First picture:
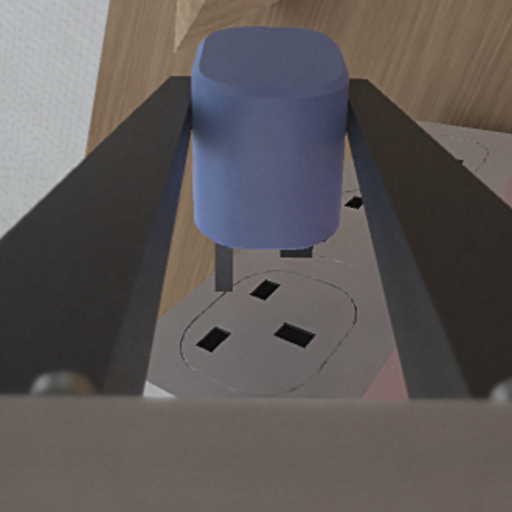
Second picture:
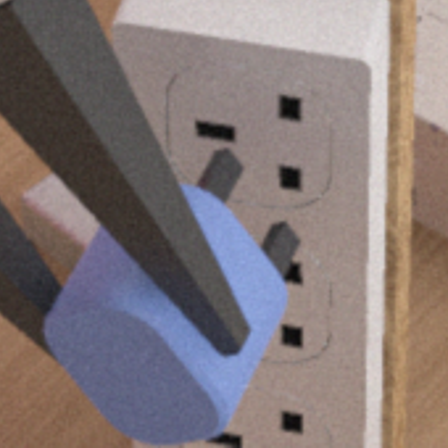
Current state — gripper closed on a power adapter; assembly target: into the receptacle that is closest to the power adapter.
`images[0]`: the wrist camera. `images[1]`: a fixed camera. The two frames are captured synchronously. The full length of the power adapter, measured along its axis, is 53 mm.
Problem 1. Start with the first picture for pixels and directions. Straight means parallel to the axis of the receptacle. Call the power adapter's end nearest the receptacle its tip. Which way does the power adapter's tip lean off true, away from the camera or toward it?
Away
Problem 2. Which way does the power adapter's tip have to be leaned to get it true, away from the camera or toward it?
Toward
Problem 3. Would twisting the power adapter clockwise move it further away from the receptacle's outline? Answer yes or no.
No
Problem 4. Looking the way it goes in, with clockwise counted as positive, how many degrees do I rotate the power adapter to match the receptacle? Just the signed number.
+36
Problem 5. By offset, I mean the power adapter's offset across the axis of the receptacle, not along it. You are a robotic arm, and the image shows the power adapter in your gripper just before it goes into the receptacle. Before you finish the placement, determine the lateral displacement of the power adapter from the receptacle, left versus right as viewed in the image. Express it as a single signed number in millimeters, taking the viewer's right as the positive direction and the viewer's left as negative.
+1 mm
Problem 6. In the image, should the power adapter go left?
Yes
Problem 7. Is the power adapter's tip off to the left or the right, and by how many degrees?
The left, 7°
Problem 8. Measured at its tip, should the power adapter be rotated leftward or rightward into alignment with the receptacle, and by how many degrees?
Rightward, 7°
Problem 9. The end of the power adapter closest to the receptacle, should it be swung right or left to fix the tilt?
It should be swung right.
